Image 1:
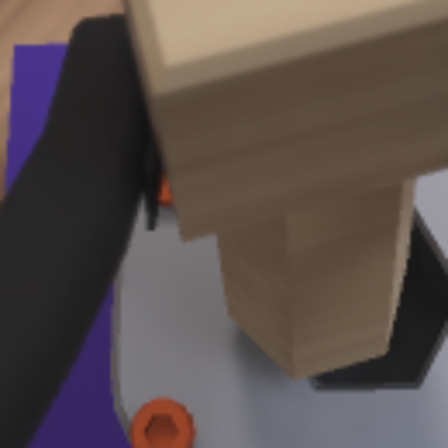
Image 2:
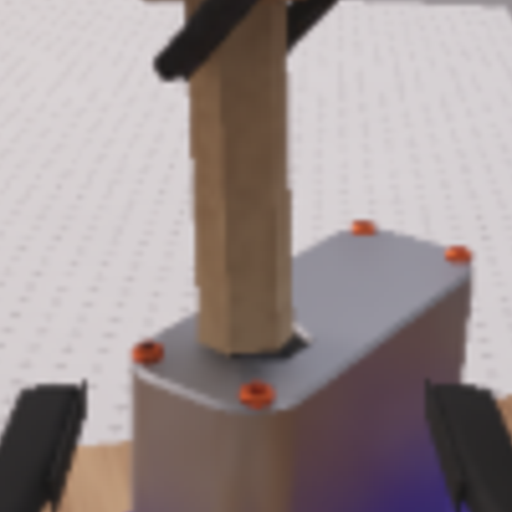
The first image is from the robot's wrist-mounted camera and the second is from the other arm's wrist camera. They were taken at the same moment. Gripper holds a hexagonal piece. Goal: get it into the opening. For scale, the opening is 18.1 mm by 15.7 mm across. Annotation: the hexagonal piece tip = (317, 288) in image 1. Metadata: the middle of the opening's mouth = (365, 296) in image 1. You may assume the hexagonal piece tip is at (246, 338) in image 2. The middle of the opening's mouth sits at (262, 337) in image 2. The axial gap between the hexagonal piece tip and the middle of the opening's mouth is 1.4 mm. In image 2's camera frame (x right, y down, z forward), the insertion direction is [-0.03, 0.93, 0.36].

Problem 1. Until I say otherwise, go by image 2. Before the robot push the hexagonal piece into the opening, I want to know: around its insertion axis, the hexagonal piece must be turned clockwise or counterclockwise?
Clockwise
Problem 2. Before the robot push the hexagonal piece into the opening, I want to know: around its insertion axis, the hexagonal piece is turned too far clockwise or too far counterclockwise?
Too far counterclockwise
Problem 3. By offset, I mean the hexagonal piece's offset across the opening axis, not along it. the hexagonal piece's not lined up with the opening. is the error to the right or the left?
to the left
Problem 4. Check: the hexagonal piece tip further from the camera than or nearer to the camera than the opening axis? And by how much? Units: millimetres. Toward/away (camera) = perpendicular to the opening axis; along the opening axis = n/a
Nearer, 3.3 mm
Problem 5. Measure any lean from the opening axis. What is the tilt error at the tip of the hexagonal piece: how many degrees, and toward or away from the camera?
8° toward the camera
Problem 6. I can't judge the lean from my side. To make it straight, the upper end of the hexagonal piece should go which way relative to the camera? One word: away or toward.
toward
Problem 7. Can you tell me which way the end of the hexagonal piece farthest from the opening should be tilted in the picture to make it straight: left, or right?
Right
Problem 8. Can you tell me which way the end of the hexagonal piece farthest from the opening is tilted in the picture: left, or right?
Left
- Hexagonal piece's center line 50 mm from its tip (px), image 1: (316, 89)
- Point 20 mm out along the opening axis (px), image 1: (350, 260)
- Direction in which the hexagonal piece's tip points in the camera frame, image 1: [0.00, 0.53, 0.85]
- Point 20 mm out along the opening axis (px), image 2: (266, 237)
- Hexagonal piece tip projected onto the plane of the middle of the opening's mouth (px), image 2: (246, 345)
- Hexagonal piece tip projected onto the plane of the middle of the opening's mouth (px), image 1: (319, 290)
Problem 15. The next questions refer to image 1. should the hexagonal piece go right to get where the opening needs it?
yes
